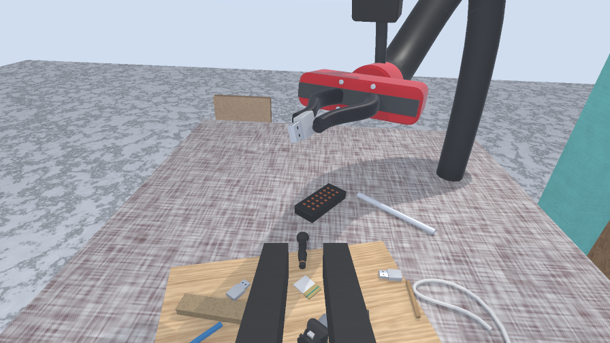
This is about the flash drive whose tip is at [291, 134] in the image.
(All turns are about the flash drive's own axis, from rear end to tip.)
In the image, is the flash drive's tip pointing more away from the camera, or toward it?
Toward
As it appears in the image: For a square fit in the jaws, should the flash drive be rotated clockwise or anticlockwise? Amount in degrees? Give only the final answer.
16° clockwise
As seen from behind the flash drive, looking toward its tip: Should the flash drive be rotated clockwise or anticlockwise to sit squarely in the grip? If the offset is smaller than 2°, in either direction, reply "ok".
Anticlockwise
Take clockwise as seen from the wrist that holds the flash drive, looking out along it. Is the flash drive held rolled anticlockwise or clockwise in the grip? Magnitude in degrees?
16° clockwise
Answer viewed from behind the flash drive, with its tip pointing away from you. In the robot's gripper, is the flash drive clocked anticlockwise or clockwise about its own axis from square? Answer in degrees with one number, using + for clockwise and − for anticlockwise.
+16
